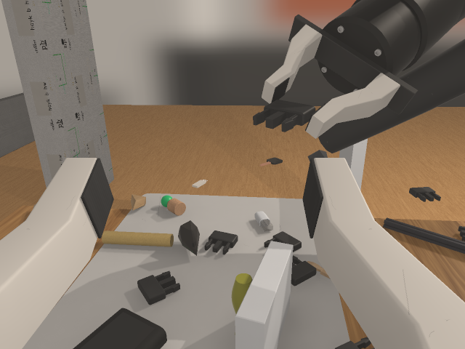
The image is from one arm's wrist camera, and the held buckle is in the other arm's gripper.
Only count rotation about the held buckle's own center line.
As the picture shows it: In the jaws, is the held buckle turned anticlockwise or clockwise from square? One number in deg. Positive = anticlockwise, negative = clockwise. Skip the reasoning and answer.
+26
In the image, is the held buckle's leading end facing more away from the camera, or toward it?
Toward
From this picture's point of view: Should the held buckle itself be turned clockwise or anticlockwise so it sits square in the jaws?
Clockwise
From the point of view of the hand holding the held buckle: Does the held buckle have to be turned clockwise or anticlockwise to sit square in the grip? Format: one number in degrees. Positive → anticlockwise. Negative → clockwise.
+26
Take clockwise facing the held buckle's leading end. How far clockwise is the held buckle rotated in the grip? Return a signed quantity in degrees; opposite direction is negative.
-26
